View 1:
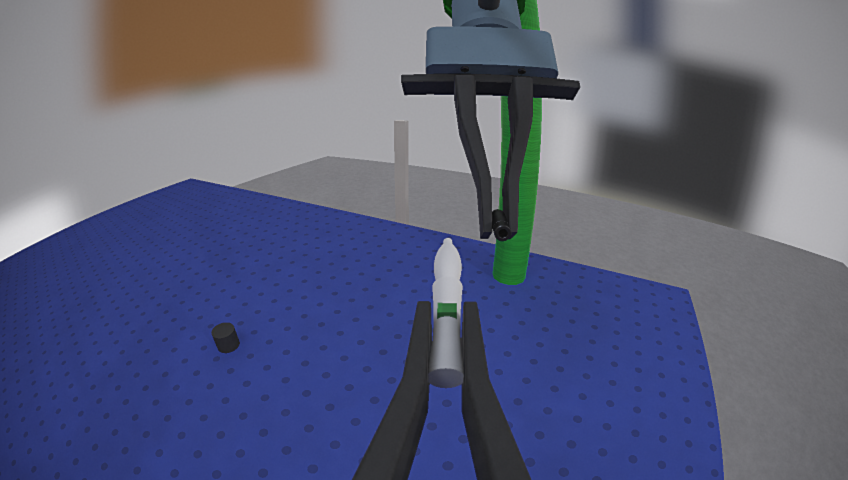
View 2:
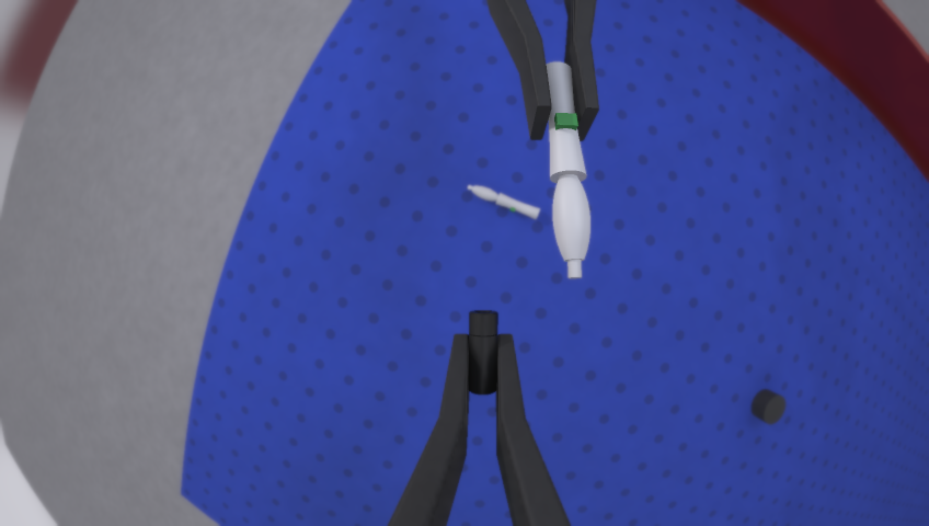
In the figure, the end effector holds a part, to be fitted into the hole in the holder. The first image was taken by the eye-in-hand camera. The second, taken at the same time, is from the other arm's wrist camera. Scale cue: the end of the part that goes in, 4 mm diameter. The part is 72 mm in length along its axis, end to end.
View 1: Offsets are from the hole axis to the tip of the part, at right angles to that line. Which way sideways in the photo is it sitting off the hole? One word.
left

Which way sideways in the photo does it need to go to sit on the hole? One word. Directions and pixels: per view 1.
right

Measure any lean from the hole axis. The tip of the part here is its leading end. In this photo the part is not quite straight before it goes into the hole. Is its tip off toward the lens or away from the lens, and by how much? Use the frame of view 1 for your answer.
Toward the lens, 10°
